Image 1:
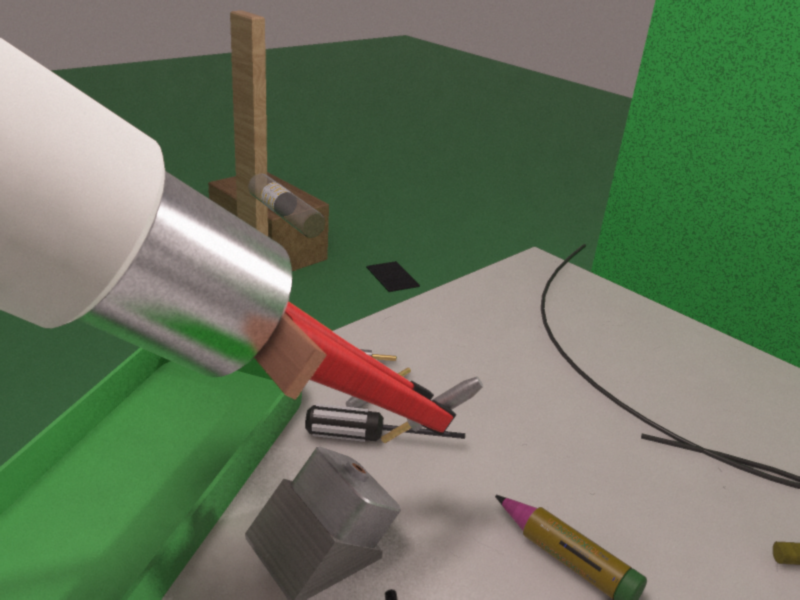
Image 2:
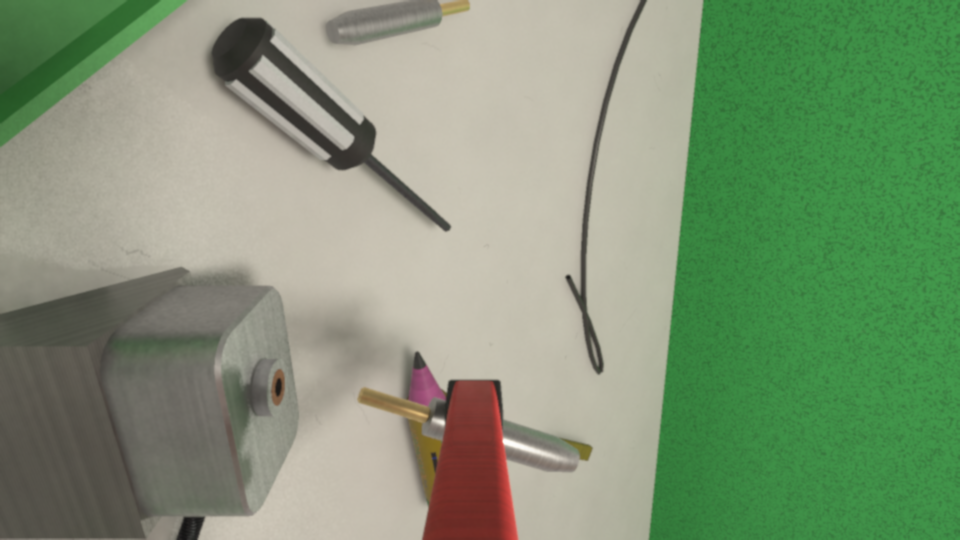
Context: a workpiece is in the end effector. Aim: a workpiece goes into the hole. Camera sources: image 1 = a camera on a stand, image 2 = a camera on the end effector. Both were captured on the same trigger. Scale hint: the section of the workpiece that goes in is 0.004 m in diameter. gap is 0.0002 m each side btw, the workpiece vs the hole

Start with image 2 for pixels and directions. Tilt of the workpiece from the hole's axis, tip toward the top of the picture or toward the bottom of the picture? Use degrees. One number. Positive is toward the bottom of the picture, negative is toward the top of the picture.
-17
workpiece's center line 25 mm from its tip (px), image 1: (423,416)
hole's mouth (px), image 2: (278,387)
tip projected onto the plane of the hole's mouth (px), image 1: (361,470)
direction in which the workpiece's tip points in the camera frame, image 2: [-0.91, -0.35, -0.23]
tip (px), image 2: (359,394)
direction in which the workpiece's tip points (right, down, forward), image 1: [-0.81, 0.53, 0.23]
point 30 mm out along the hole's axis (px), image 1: (392,420)
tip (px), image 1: (382,440)
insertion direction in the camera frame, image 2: [-1.00, 0.00, 0.00]
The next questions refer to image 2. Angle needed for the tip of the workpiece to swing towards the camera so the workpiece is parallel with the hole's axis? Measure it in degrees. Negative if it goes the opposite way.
-18
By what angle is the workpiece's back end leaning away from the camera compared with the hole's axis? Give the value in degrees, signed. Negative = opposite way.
+18
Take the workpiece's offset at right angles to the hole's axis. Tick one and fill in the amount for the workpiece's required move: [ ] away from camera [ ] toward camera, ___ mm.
Toward camera, 1 mm
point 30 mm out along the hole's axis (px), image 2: (404,387)
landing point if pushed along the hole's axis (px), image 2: (279,394)
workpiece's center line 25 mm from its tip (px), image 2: (454,423)
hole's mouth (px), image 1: (359,468)
